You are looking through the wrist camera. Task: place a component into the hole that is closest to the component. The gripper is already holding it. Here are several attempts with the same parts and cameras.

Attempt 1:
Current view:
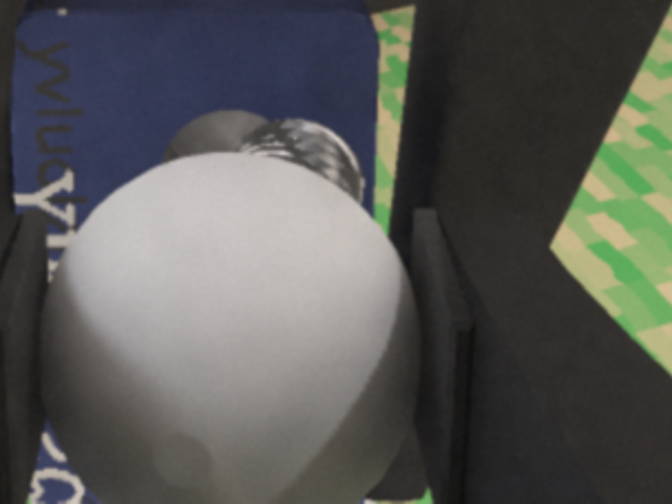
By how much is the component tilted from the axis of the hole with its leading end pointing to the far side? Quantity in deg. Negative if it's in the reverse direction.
2.2
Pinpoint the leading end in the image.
(296,179)
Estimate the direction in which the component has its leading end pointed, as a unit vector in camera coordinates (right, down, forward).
[0.21, -0.24, 0.95]

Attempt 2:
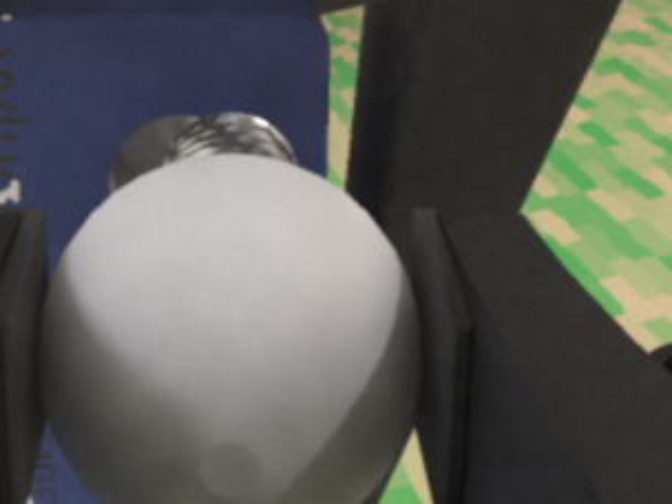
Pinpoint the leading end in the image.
(229,172)
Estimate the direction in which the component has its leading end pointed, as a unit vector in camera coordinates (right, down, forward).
[0.00, -0.27, 0.96]

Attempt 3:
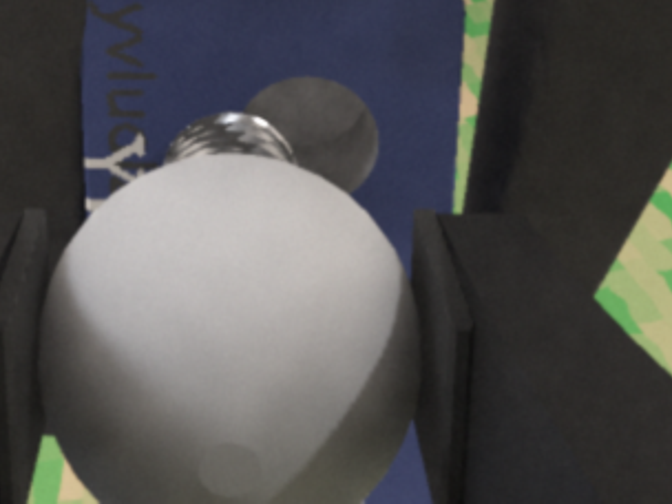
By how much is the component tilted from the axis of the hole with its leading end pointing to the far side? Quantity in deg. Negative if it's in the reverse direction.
2.8
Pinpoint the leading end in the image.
(229,172)
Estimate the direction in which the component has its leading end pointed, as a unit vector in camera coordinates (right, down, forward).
[0.00, -0.27, 0.96]

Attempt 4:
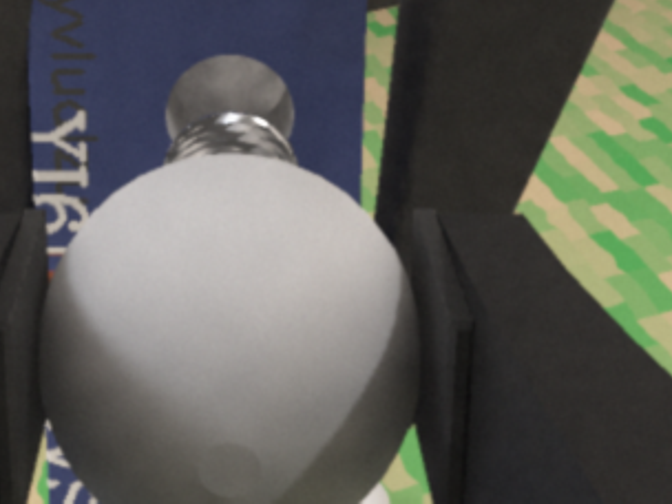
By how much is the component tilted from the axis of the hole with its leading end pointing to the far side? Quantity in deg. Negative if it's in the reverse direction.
0.0
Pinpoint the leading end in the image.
(229,172)
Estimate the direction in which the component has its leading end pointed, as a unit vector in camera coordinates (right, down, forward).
[0.00, -0.27, 0.96]

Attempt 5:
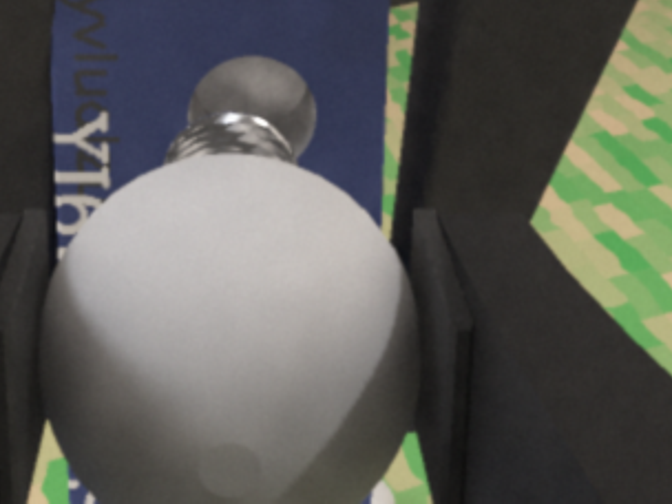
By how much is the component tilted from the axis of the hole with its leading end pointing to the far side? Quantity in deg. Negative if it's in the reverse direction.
0.0
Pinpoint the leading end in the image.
(229,172)
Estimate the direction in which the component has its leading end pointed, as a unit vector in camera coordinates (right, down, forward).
[0.00, -0.27, 0.96]

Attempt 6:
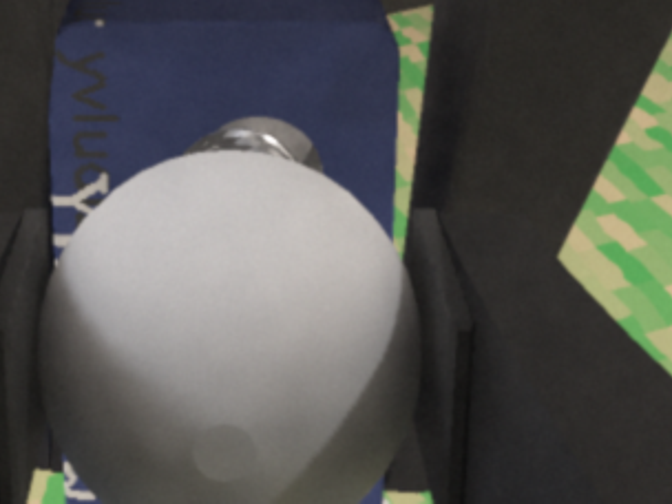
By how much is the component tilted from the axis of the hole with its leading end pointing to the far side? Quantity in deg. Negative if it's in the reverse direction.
4.1
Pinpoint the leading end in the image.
(237,190)
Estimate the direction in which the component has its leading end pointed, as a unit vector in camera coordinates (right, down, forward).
[0.02, -0.20, 0.98]

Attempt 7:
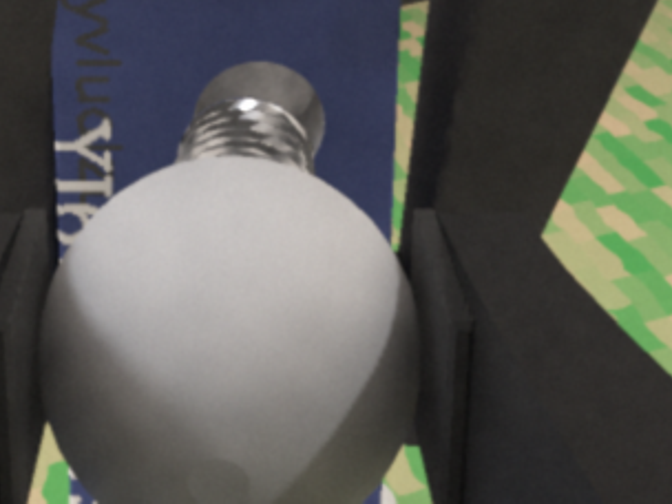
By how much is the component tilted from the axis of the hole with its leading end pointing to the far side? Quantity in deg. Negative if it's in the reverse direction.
-3.6
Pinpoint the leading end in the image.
(245,156)
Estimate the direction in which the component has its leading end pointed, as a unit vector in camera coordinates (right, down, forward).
[0.05, -0.33, 0.94]

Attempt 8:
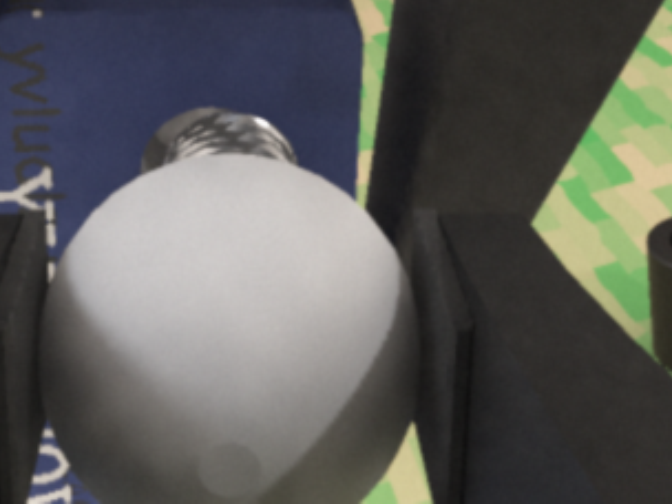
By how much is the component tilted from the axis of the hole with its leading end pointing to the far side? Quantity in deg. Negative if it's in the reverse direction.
7.2
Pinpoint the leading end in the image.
(229,172)
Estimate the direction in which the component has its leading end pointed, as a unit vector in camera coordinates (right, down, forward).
[0.00, -0.27, 0.96]
